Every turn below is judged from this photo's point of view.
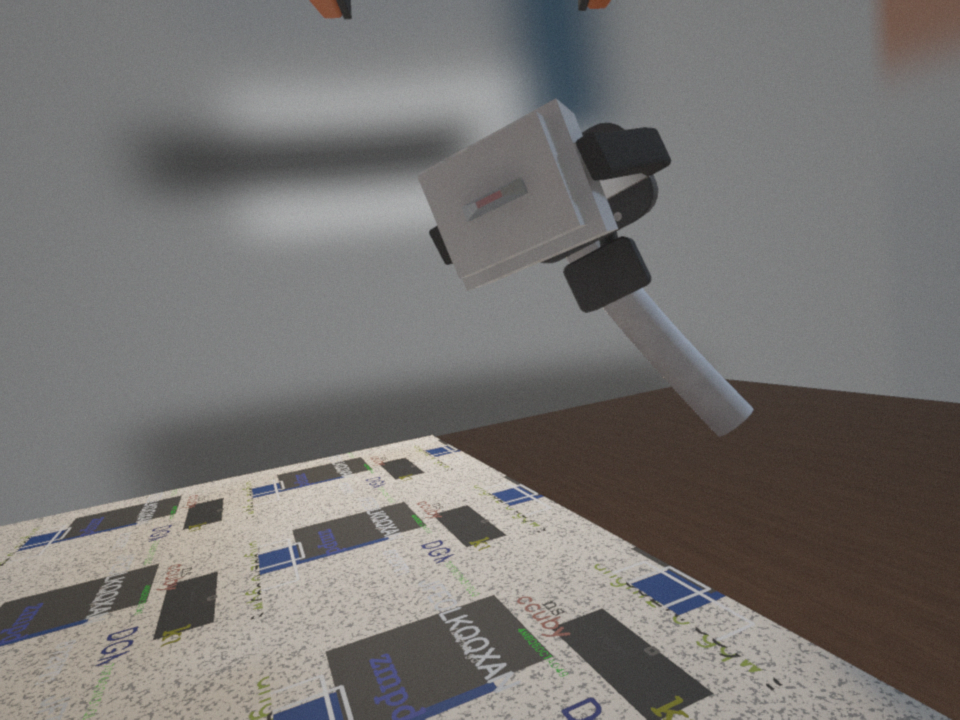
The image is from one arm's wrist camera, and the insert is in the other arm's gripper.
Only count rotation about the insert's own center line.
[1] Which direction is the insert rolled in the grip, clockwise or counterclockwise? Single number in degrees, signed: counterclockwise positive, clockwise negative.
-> -5
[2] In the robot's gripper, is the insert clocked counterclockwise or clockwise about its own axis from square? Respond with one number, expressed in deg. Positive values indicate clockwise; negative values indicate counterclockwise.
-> 5
